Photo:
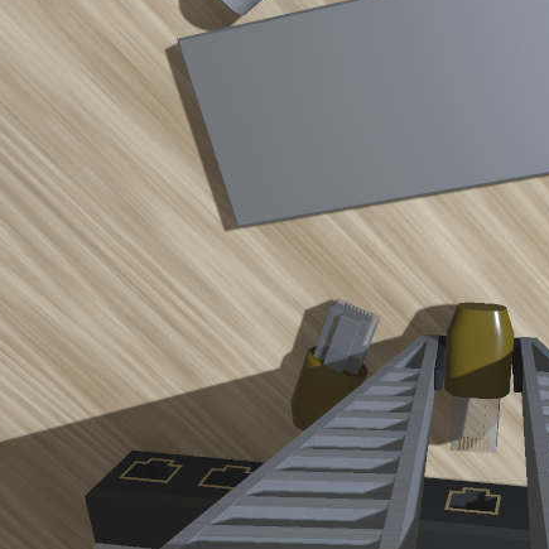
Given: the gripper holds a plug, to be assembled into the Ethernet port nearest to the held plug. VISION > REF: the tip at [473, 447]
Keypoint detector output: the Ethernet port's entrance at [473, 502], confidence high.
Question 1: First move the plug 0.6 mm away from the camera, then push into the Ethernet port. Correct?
Not yet. Swing the plug's tail end 7° toward the camera, pivoting on its tip. Twist it 7° clockwise, as seen from its tail end. Then make that move, and push it straight in.
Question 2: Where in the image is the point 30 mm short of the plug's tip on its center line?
[480, 332]
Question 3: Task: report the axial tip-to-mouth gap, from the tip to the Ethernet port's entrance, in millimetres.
17.3 mm
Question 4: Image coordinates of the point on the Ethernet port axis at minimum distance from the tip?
[474, 445]
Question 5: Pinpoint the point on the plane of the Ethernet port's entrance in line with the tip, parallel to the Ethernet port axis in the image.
[471, 503]
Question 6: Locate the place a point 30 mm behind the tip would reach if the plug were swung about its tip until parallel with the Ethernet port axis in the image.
[476, 337]
